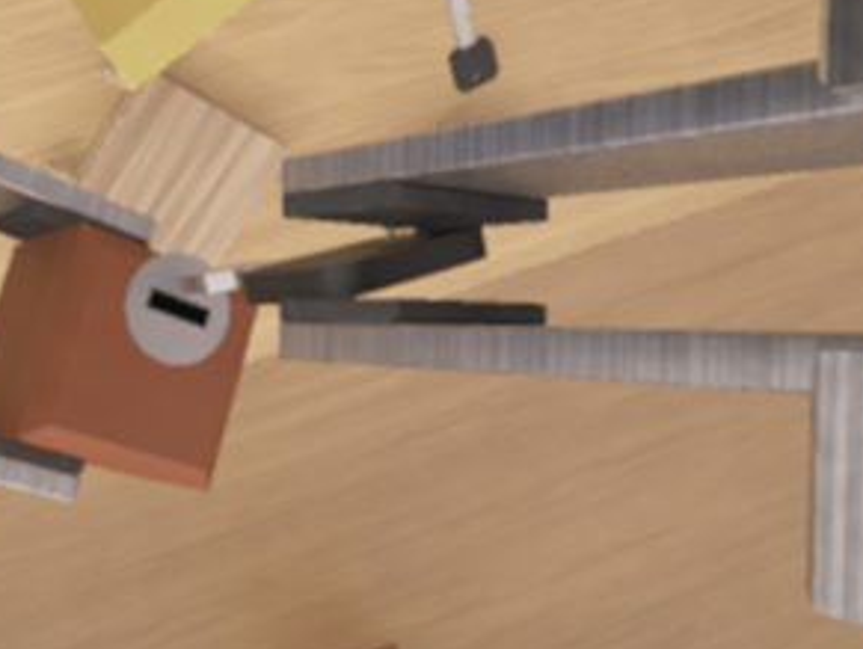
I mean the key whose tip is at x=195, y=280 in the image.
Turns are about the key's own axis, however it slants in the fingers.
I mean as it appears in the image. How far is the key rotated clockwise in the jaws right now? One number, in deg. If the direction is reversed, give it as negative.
-15

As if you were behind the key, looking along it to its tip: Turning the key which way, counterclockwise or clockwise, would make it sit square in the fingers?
Clockwise

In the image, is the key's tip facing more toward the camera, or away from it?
Away
